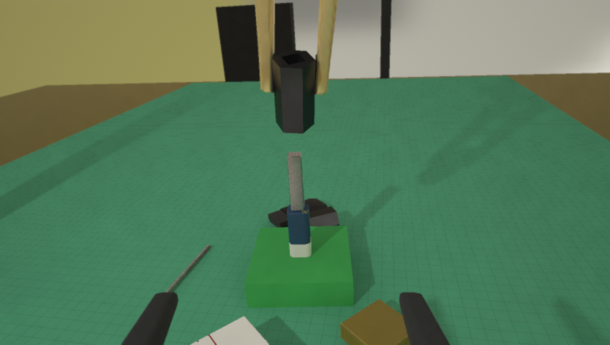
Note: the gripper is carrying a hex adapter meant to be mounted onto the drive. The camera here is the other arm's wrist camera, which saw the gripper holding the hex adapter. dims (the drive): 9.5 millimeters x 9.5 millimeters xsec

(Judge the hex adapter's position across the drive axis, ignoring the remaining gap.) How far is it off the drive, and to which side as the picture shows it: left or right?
1.9 mm to the right
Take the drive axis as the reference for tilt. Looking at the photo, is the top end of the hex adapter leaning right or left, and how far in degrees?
Right, 2°
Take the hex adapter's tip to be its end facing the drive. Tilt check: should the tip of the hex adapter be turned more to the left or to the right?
right
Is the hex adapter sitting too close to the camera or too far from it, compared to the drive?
Too close
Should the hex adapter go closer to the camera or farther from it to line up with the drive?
Farther
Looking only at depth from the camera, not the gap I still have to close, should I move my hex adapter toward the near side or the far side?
Toward the far side.
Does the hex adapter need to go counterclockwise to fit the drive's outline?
No
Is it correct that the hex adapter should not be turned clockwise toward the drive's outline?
No
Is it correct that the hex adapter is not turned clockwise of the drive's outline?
Yes
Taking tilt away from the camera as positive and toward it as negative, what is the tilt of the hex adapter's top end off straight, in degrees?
-20°
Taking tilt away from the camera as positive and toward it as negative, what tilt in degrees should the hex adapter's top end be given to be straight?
+20°
